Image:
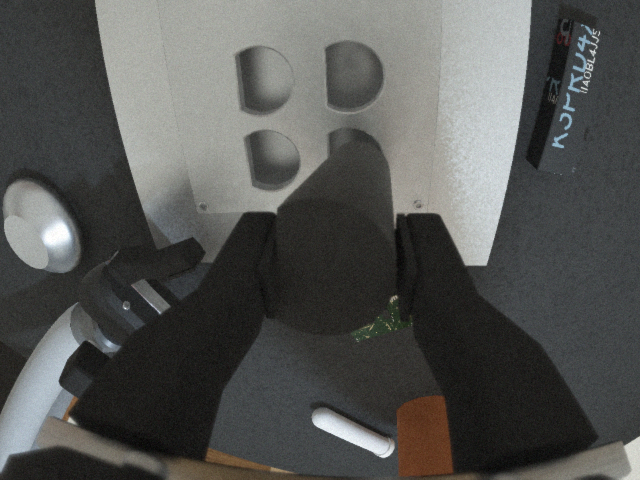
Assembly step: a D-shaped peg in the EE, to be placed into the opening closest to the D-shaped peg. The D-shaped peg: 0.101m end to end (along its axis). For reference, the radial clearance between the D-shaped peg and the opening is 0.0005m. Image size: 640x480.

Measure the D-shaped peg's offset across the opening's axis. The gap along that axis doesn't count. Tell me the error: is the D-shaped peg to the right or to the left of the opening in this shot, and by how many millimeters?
To the right, 4 millimeters
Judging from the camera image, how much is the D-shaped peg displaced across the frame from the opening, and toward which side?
4 mm toward the right
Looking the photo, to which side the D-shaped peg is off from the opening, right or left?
Right
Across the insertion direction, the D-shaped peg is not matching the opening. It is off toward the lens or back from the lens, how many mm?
Back from the lens, 5 mm.
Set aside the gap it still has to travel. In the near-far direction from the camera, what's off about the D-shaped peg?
It's too far from the camera.
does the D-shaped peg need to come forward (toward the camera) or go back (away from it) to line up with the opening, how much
forward, 5 mm
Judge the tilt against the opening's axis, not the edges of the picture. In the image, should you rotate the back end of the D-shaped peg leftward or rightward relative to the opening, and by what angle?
Rightward, 5°
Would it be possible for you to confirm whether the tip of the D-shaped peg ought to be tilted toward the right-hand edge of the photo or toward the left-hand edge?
It ought to be tilted toward the left-hand edge.
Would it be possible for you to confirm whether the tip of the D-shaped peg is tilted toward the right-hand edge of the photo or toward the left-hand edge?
It is tilted toward the right-hand edge.
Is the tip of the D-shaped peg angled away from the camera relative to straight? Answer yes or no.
yes
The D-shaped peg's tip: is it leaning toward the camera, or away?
away
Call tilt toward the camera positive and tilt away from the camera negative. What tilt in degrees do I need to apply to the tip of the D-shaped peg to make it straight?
+14°
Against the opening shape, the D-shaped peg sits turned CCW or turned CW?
CW
